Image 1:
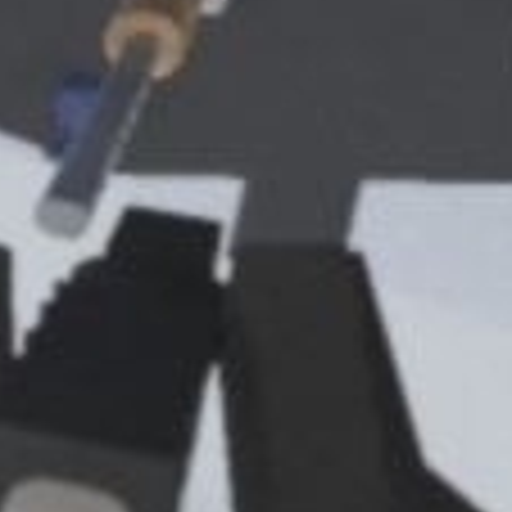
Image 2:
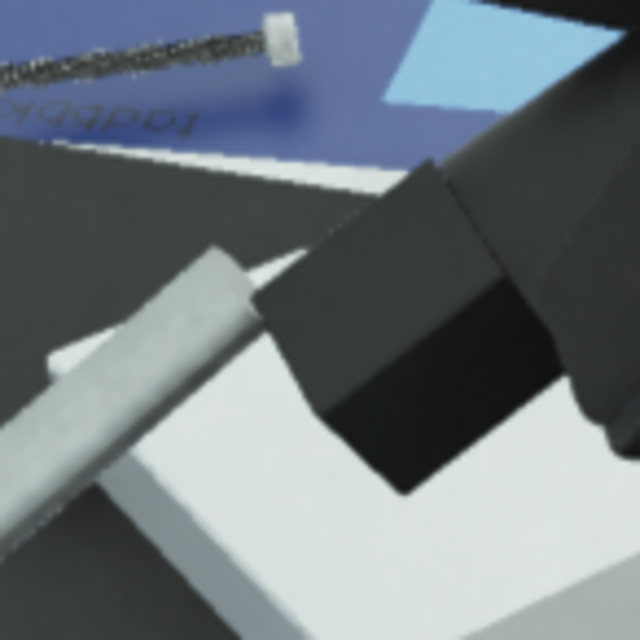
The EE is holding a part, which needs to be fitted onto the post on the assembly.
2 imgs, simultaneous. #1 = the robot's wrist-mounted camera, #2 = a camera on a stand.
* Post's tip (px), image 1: (61, 219)
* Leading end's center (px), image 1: (168, 250)
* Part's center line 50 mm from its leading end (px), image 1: (83, 477)
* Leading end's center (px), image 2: (324, 398)
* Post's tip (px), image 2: (243, 287)
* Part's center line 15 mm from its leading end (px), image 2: (554, 223)
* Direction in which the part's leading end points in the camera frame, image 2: [-0.80, 0.61, 0.00]
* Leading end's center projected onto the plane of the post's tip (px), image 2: (305, 415)
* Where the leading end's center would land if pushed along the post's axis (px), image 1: (170, 244)
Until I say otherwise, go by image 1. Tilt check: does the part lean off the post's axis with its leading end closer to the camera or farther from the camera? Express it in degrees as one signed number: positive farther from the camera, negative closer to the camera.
+5
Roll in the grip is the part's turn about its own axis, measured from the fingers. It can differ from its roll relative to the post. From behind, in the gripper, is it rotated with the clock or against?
with
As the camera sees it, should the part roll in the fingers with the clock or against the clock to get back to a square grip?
against the clock
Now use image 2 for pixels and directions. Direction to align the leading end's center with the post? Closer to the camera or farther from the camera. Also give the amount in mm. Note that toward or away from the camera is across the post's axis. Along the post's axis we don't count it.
Farther, 9.5 mm
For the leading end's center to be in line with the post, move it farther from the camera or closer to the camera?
Farther
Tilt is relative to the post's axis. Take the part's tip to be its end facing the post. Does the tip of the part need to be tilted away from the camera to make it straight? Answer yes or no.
yes
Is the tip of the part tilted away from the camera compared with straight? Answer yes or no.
no
